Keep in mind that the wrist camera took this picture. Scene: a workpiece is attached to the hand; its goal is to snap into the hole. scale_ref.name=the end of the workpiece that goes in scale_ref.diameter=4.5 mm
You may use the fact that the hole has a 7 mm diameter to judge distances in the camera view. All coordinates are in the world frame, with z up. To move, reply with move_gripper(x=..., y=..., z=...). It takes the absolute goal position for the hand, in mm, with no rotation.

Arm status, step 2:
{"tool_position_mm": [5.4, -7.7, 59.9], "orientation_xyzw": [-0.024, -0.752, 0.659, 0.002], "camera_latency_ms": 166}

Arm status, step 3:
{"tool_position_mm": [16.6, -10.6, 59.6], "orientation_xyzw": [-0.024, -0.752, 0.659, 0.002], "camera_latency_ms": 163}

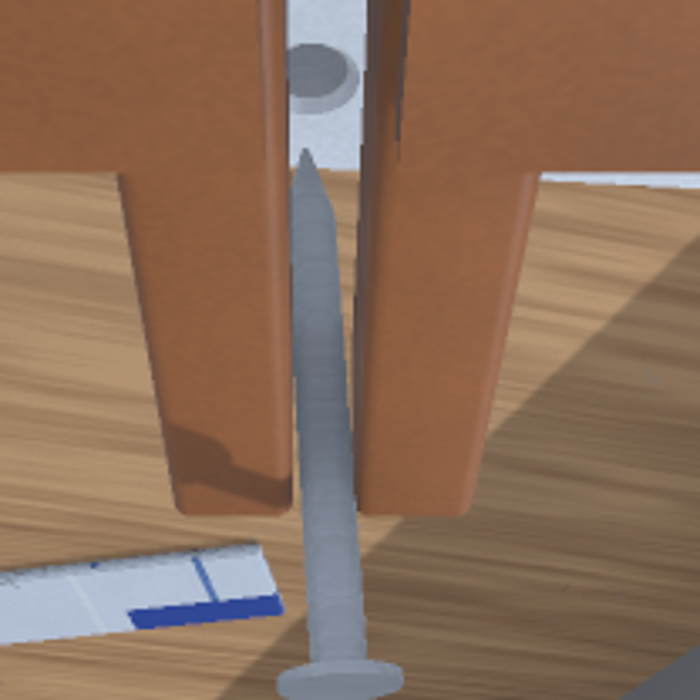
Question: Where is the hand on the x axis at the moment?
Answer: 16.6 mm
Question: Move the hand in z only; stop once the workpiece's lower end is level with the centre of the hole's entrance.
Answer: move_gripper(x=16.6, y=-10.6, z=52.0)
